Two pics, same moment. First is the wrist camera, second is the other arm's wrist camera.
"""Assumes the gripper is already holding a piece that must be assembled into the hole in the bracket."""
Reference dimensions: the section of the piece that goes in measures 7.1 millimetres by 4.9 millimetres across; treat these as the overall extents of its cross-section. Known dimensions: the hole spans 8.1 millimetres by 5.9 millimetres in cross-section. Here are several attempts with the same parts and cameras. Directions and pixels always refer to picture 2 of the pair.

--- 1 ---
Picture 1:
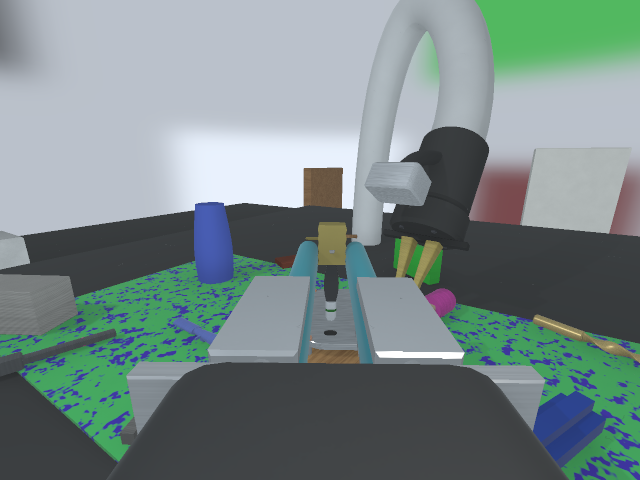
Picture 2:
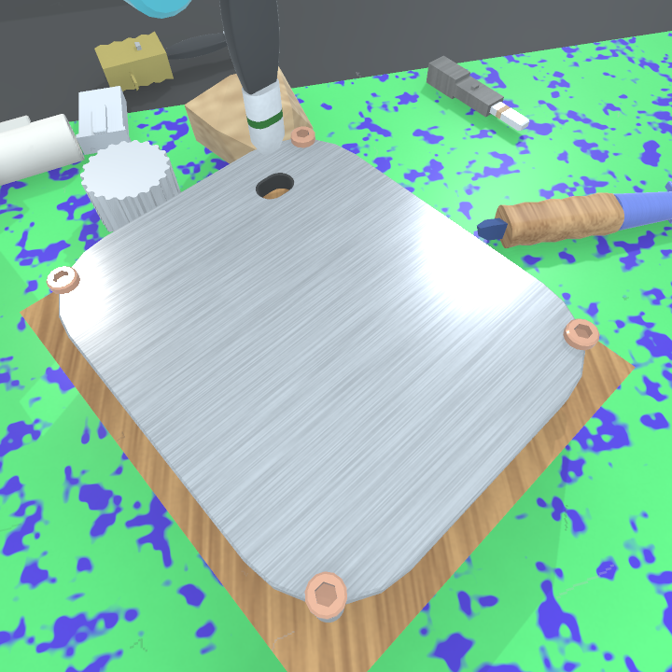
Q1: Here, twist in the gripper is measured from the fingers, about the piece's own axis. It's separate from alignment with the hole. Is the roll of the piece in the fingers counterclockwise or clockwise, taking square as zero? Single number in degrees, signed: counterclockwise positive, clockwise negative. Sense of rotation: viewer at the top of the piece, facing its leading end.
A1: 0
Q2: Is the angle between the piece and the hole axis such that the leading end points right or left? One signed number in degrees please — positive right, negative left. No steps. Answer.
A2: 0
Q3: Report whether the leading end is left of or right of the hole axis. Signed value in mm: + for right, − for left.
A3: 0
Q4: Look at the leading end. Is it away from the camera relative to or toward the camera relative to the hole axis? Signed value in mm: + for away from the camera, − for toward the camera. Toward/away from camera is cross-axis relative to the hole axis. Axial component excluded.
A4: 0
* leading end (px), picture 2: (269, 148)
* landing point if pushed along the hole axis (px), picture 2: (274, 185)
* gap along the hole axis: 10 mm

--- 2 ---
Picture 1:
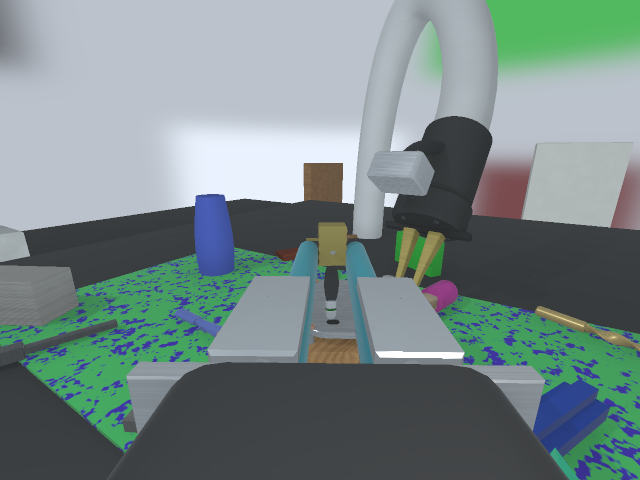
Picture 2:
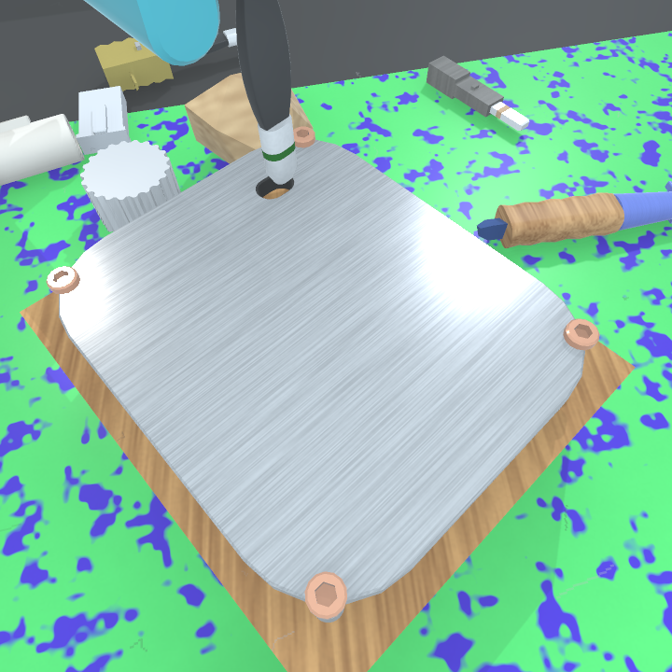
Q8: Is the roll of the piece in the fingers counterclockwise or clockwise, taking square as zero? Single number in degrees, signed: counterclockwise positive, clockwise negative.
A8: +4
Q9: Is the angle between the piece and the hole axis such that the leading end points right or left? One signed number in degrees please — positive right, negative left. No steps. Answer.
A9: +1
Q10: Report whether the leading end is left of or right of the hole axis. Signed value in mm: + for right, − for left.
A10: +2
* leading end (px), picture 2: (283, 177)
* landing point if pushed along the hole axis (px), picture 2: (284, 185)
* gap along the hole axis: 2 mm

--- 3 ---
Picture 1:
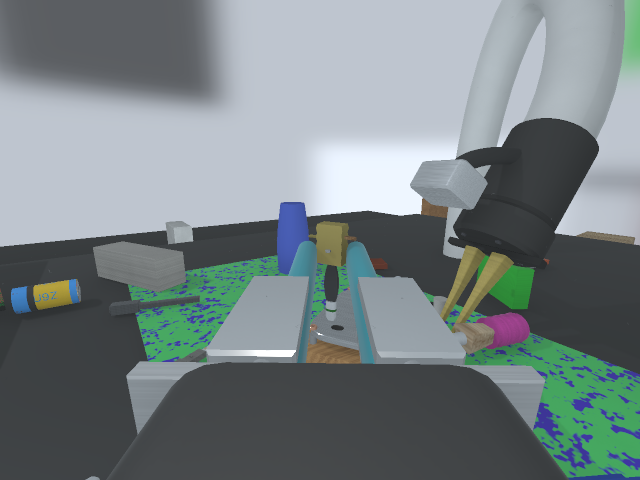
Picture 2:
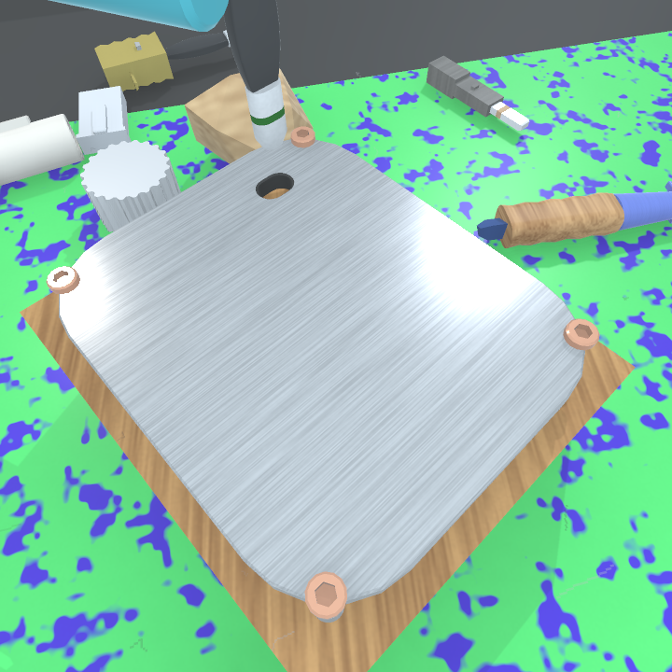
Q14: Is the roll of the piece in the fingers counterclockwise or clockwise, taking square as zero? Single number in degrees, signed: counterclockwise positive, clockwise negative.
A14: -25
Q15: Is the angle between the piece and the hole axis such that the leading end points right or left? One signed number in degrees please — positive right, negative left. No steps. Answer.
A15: +1
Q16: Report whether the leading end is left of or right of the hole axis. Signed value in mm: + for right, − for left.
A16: +1
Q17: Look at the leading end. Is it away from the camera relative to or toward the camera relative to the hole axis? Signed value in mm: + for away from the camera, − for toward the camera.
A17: +5
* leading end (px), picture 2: (272, 144)
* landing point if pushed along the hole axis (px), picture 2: (276, 170)
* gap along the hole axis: 7 mm

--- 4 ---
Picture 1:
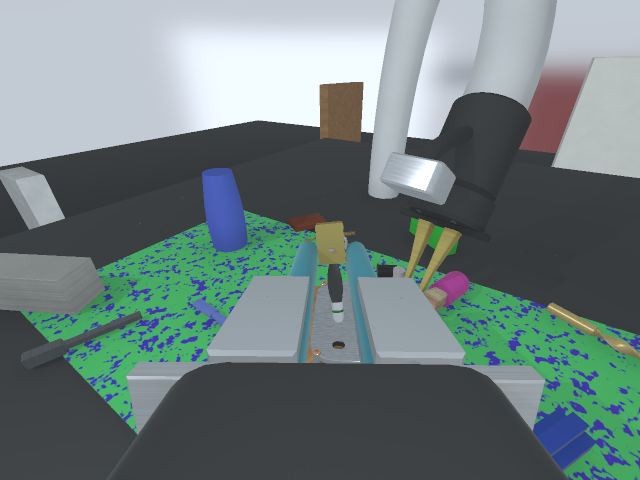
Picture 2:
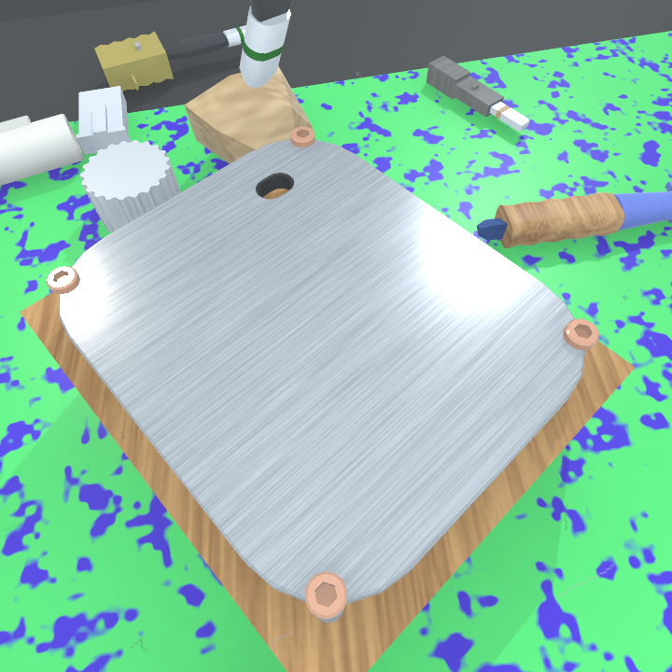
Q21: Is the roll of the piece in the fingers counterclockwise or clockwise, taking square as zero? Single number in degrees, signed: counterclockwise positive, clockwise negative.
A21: -2
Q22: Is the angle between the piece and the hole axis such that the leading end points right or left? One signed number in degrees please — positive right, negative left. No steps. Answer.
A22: -16
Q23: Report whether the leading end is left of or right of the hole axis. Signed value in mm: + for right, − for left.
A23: -1
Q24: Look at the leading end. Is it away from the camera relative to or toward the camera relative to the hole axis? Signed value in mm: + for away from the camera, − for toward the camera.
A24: +1
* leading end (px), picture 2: (256, 80)
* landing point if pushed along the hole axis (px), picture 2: (271, 182)
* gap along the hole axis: 23 mm
